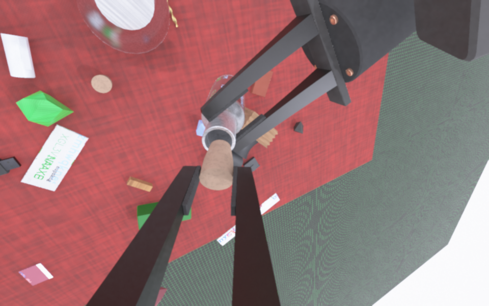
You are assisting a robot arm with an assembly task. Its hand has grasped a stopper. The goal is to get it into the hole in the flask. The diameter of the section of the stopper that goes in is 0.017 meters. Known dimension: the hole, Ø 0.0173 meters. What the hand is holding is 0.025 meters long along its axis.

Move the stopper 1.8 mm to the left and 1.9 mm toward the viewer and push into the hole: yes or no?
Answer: No. Swing the stopper's rear end 10° toward the viewer, pivoting on its leading end. Then make that move, and guide it straight in.
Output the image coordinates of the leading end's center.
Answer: [220, 147]
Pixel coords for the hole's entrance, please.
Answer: [218, 141]
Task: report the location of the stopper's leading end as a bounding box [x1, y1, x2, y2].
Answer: [209, 139, 230, 155]
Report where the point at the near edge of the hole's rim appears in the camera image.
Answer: [220, 129]
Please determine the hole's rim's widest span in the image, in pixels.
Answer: 28
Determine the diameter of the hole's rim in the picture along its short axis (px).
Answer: 24
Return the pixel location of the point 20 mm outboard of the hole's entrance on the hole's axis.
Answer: [214, 160]
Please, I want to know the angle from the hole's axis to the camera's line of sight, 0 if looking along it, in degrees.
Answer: 31
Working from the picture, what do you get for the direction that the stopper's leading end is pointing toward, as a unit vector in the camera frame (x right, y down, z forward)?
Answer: [0.01, -0.68, 0.73]
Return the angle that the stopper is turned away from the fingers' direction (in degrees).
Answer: 17
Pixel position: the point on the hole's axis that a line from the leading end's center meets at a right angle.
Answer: [217, 144]
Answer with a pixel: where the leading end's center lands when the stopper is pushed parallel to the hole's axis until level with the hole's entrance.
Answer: [220, 144]
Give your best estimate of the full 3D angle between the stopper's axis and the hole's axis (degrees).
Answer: 10
